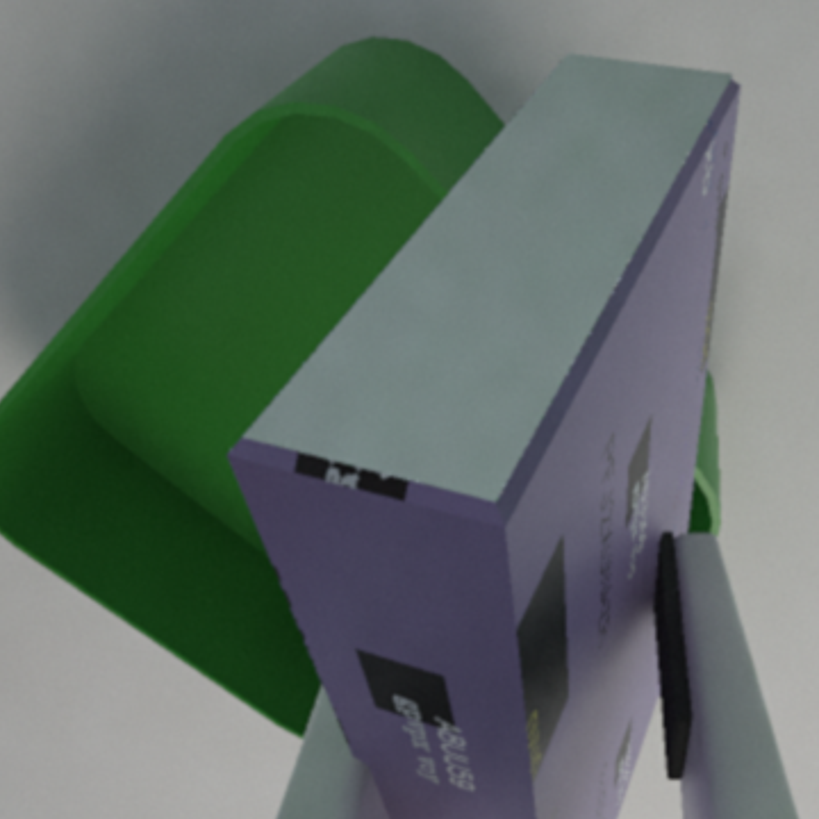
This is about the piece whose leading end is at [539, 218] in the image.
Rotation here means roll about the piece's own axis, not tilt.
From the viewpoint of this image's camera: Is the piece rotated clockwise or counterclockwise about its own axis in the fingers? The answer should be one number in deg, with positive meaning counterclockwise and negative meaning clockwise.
-20
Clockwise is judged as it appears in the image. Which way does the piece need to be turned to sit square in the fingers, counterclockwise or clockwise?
counterclockwise
